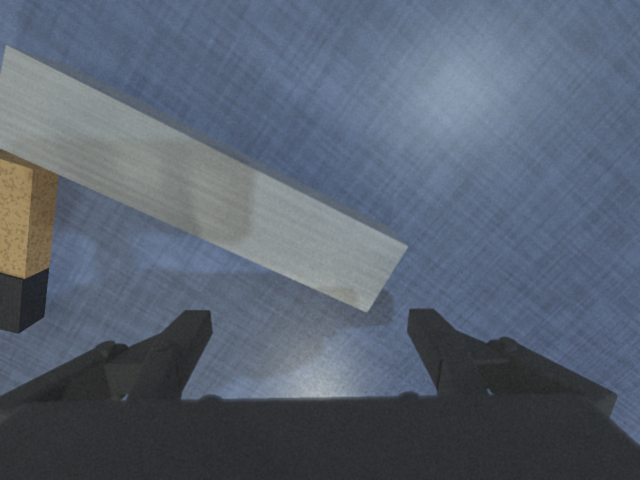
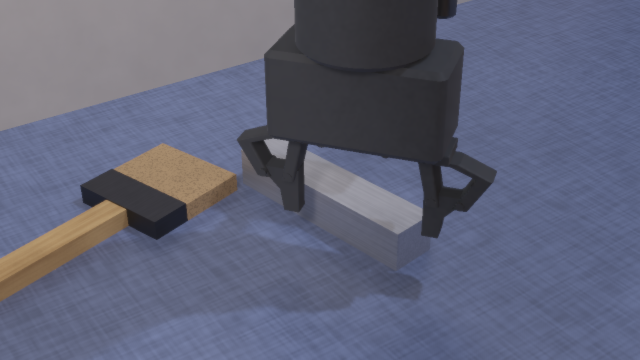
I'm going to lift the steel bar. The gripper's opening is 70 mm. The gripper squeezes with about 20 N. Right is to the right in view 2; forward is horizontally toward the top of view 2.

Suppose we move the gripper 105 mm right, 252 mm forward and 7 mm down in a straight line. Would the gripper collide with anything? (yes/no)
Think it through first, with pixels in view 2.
Path of the gripper's tip: (361, 219) to (479, 48)
Height above the table: 31 mm to 25 mm
Nothing is in the way.
Answer: no
